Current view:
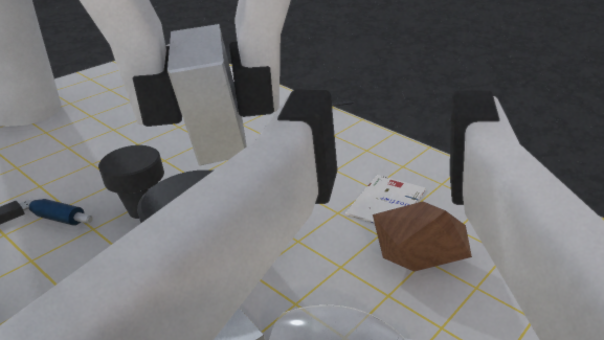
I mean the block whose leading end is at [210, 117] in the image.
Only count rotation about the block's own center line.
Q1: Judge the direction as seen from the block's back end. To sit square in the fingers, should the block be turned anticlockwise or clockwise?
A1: Anticlockwise

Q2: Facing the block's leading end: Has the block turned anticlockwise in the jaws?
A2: Yes

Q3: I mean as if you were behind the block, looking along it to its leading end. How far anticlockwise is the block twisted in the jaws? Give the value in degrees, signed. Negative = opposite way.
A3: -6
